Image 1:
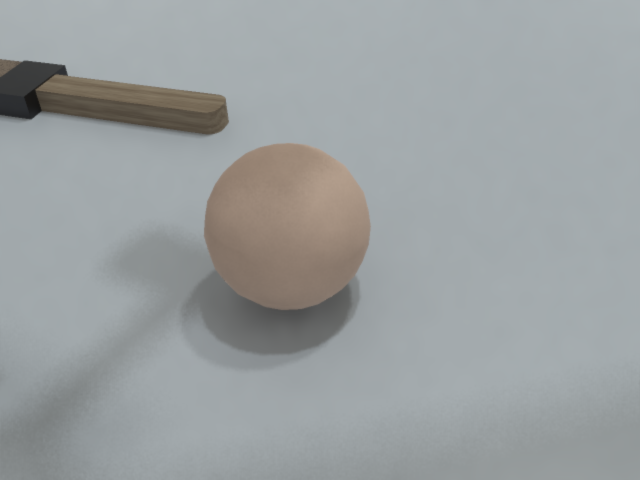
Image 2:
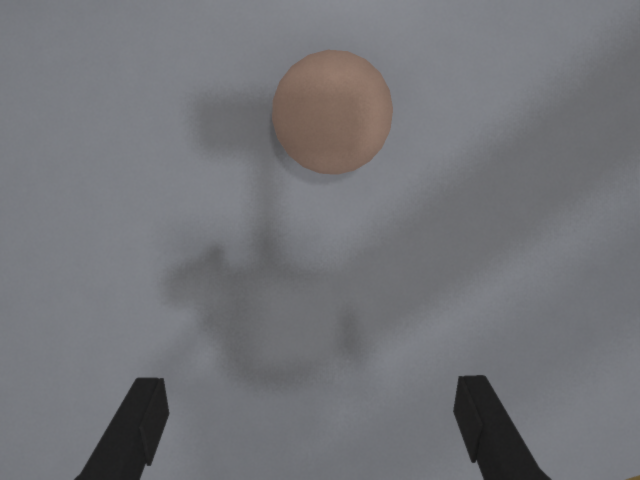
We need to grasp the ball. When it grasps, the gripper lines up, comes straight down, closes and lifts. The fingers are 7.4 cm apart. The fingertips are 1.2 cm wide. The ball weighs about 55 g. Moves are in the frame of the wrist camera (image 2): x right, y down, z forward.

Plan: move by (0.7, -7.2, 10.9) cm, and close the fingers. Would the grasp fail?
Yes

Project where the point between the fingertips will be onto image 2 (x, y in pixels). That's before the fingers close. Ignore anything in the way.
(329, 172)

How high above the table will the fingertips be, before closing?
3.3 cm
